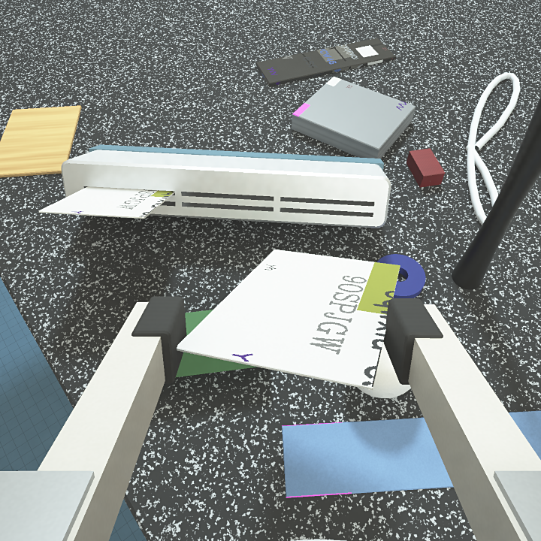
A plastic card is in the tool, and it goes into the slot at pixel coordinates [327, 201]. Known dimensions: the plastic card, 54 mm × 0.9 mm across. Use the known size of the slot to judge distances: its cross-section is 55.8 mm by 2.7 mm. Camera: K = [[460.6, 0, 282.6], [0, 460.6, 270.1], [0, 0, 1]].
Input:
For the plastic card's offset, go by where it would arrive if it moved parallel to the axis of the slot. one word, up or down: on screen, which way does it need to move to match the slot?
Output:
up

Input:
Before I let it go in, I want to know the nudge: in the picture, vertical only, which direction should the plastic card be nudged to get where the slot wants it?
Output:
Up

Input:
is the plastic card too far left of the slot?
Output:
no

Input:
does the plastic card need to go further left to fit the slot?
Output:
yes

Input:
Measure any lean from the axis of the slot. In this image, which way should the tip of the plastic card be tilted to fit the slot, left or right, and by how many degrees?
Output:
Left, 14 degrees

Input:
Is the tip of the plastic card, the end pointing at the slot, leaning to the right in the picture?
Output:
Yes
